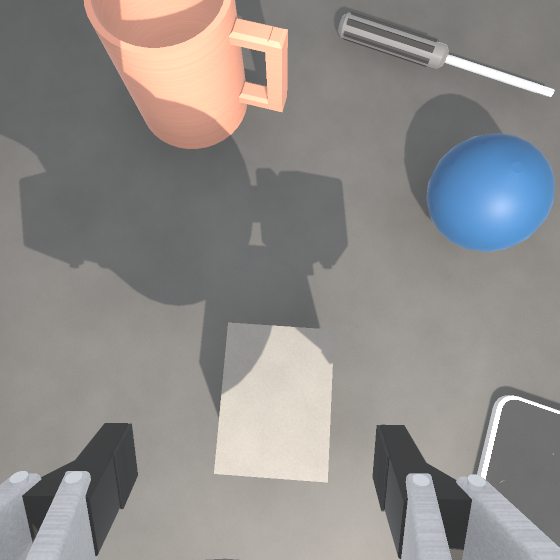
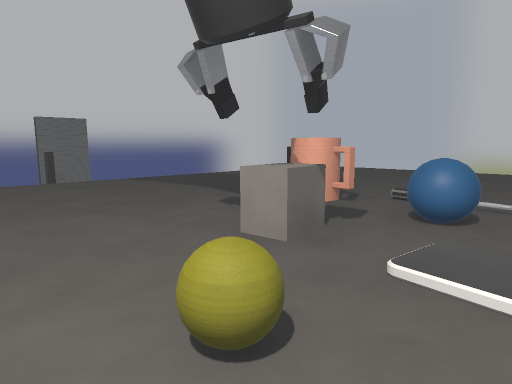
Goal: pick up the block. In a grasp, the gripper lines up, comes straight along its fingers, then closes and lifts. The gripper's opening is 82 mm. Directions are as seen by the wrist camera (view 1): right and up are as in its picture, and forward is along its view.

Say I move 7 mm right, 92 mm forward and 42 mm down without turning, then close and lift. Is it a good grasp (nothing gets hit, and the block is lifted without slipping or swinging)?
Yes

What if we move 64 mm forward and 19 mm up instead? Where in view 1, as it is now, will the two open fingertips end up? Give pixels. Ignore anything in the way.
(178, 361) and (346, 362)

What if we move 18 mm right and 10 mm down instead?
(187, 477) and (426, 479)

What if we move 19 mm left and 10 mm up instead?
(79, 420) and (317, 422)
